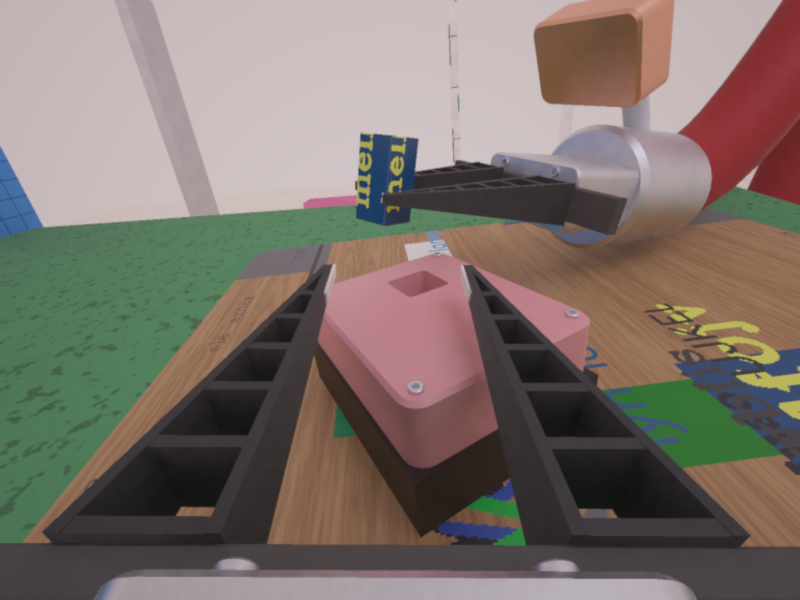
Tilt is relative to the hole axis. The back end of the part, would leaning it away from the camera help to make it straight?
No
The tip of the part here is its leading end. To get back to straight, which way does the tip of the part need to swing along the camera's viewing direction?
Away from the camera
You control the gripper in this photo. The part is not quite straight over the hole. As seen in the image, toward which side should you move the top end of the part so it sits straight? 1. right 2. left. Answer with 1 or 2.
2
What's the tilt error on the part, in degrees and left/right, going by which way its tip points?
12° left
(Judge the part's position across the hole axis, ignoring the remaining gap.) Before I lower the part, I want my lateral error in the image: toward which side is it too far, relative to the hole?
The left.
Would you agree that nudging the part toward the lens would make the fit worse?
No
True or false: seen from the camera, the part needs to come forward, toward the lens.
True
